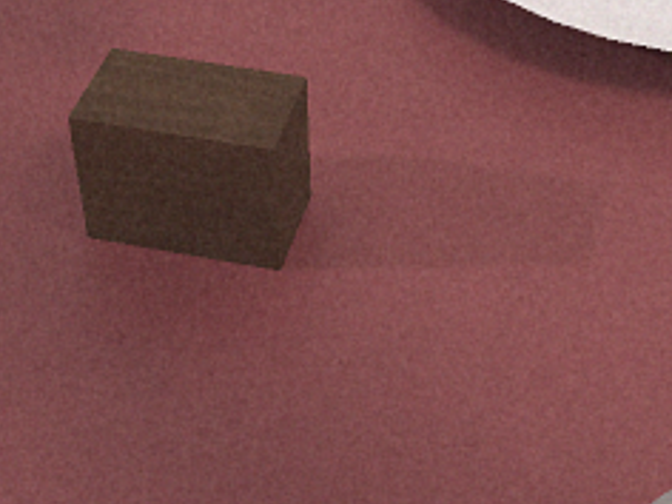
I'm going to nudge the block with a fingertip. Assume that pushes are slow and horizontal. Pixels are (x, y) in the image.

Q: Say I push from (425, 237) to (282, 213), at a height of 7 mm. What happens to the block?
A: It slides along with almost no turn.
